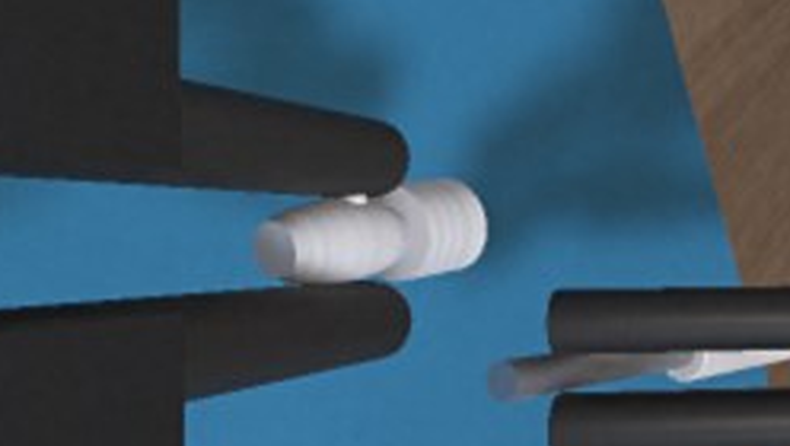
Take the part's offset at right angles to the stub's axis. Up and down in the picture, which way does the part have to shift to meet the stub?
Down

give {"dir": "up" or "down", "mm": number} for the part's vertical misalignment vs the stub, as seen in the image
{"dir": "up", "mm": 30}

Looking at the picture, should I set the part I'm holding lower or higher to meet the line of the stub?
lower

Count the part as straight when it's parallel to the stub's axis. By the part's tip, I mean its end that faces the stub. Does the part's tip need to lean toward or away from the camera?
It needs to lean toward the camera.

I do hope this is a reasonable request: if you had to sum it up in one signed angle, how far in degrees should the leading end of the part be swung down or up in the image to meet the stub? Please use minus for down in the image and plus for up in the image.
-7°

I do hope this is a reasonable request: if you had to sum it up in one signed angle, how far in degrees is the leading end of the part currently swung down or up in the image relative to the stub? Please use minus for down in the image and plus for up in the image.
+7°

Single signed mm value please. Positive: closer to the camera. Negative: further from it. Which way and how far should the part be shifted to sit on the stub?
-3

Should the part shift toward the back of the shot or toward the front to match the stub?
Toward the back

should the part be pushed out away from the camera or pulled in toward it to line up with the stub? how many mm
pushed out away from the camera, 3 mm
